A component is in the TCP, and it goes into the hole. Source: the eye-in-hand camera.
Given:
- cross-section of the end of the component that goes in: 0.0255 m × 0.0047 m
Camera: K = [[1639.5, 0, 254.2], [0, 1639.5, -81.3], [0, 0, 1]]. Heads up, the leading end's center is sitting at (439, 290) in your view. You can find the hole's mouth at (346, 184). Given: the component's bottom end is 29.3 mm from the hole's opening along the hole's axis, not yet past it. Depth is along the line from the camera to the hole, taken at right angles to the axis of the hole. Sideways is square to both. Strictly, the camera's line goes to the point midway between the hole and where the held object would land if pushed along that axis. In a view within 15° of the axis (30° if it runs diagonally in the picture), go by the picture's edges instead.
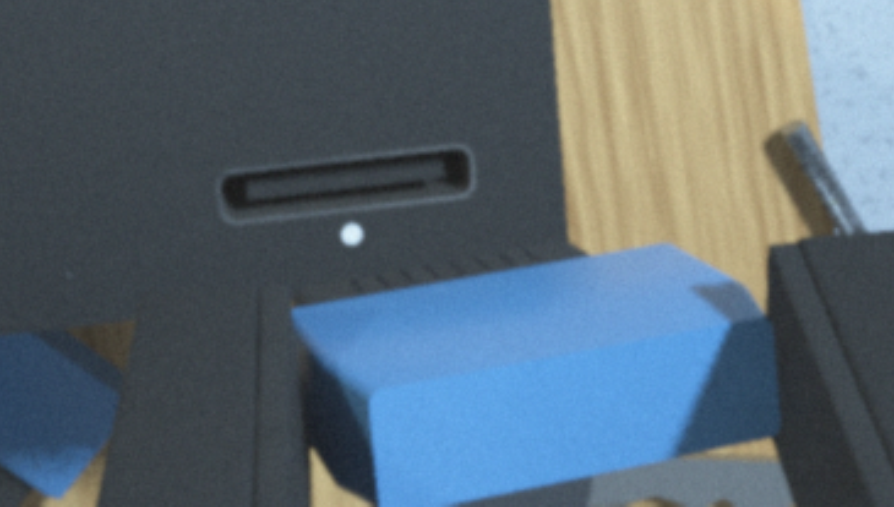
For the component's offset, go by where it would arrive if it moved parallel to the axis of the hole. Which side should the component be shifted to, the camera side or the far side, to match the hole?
The camera side, 2 mm.

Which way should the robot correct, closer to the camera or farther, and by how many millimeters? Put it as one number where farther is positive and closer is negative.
-2 mm

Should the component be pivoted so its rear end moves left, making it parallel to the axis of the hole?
yes

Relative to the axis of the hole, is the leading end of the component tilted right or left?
left

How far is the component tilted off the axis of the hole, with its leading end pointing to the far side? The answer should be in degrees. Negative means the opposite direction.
1

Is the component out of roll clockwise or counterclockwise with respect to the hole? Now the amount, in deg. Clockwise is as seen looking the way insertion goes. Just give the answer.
0 degrees
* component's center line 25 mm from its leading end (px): (553, 390)
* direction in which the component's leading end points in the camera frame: [-0.21, -0.06, 0.98]
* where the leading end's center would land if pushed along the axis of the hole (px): (390, 185)
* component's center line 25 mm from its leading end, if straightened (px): (500, 421)
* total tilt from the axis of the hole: 10 degrees
